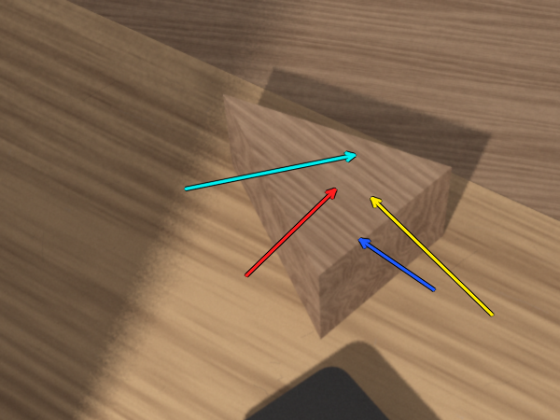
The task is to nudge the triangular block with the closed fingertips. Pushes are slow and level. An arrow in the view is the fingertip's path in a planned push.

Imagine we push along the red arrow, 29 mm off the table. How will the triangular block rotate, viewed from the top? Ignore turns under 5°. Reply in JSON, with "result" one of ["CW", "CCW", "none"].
{"result": "CCW"}
